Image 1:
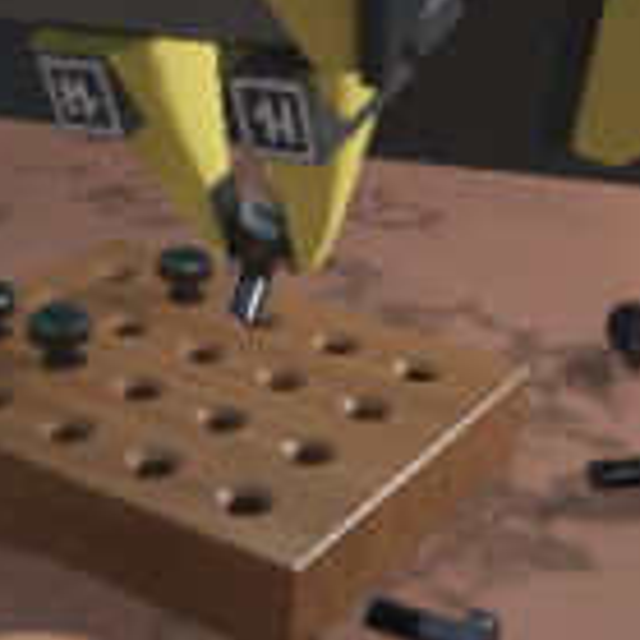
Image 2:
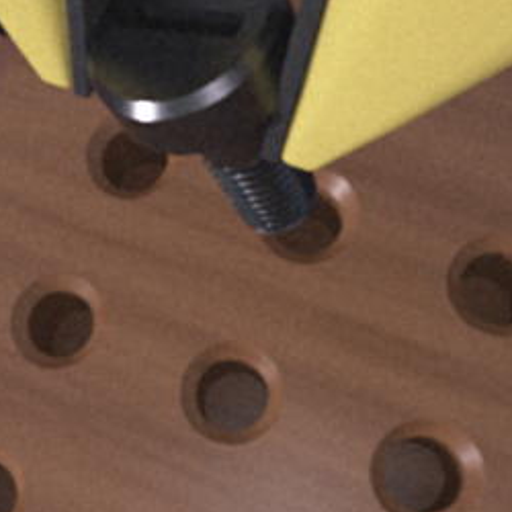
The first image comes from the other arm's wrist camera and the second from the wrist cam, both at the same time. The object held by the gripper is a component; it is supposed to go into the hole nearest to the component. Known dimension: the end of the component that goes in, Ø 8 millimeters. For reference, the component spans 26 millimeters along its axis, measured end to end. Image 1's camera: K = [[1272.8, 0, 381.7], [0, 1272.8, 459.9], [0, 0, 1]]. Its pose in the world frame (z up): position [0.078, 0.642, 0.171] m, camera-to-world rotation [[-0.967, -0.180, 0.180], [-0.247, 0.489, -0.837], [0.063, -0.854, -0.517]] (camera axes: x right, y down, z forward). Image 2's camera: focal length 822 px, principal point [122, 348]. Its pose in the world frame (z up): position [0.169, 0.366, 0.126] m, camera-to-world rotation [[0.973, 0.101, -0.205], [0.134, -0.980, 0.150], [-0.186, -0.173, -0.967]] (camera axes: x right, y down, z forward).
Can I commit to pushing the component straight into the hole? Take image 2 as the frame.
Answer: Not yet. Tilt the component's rear end 16° right and 9° to the near side, pivoting on its bottom. Shift the component 3 mm right and 7 mm to the far side. Then push it straight in.
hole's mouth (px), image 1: [221, 418]
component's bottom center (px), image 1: [243, 312]
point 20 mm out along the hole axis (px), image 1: [221, 340]
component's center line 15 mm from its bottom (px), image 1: [259, 259]
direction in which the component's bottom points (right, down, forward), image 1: [-0.30, 0.69, 0.66]
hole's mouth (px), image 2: [307, 215]
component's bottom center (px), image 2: [278, 199]
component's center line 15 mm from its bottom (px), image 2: [228, 110]
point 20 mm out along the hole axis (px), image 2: [313, 150]
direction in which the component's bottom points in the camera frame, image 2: [0.43, 0.33, 0.84]
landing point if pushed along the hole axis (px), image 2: [279, 266]
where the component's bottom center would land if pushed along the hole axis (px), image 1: [243, 406]
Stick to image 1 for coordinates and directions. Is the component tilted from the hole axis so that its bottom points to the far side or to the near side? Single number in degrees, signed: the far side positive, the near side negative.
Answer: 14
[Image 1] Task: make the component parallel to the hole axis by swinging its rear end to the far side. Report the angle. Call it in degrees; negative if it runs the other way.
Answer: 14
